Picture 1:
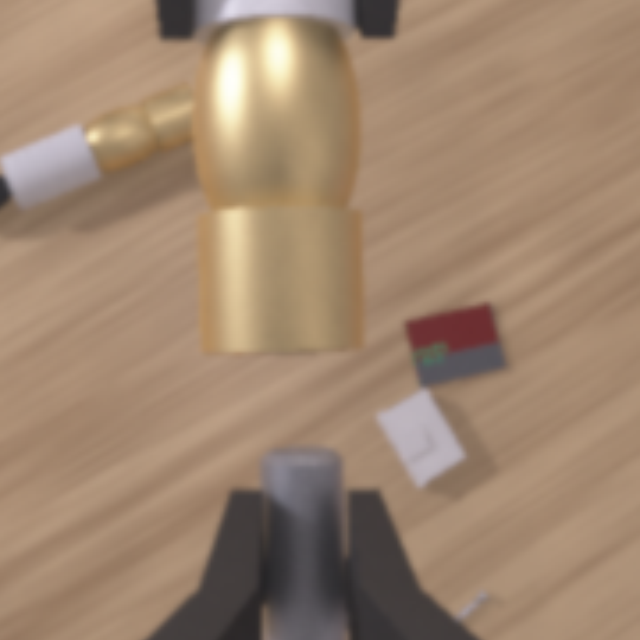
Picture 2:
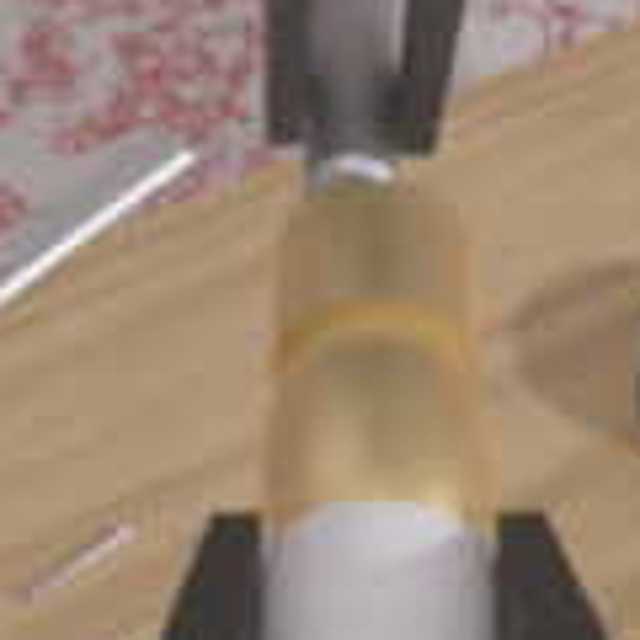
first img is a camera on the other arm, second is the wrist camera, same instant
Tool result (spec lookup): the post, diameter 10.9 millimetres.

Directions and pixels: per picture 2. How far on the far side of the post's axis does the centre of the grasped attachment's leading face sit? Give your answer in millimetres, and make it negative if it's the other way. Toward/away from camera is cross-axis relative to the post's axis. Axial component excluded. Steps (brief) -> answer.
Picture 2: leading end at (373, 250), post at (350, 199)
Picture 1: leading end at (282, 350), post at (301, 450)
Let g be the gap along the axis, d the offset away from picture 2's camera, and s the offset to the right in picture 2
s ≈ 2.4 mm
In picture 2 it looks 5.3 mm out along the axis: 0.67 g + 0.74 d - 0.01 s = 5.3
In picture 1 it looks 12.5 mm out along the axis: 0.99 g + 0.14 d - 0.01 s = 12.5
Solving: g = 13.3 mm, d = -4.9 mm
Answer: -4.9
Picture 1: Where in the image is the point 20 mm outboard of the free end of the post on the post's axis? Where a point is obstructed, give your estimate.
(297, 296)
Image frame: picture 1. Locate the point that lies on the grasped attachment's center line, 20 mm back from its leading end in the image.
(278, 189)
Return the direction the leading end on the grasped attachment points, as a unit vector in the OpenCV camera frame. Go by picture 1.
[0.03, 0.99, 0.11]
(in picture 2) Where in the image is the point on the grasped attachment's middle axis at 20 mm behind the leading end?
(375, 397)
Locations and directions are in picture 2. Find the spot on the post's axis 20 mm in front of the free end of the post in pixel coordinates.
(350, 329)
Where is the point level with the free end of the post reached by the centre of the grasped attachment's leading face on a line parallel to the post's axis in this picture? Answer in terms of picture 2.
(372, 166)
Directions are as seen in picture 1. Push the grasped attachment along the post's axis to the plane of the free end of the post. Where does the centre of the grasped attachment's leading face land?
(285, 456)
